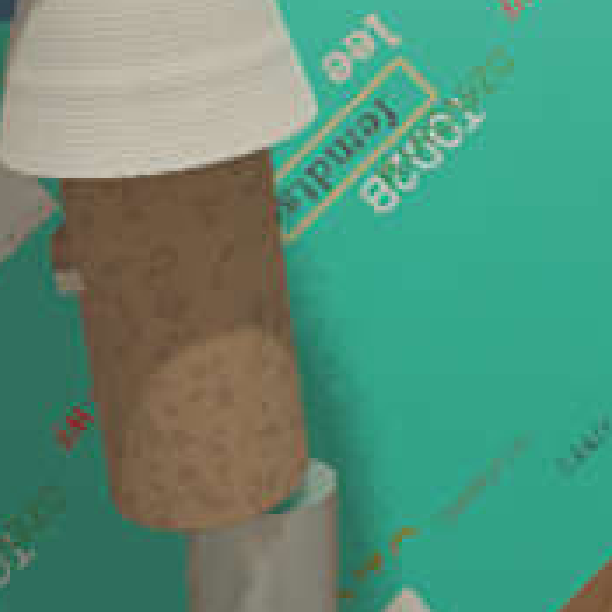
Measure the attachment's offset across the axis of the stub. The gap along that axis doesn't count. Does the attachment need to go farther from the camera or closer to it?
Farther from the camera, by 2 mm.

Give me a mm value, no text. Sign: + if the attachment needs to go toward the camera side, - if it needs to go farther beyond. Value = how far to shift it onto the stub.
-2

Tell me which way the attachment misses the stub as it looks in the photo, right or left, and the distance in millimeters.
Left, 5 millimeters

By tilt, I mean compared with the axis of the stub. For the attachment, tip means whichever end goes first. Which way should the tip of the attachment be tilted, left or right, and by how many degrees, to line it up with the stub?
Left, 6 degrees

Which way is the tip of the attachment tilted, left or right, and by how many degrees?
Right, 6 degrees

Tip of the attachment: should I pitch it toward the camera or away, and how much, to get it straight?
Toward, 7°
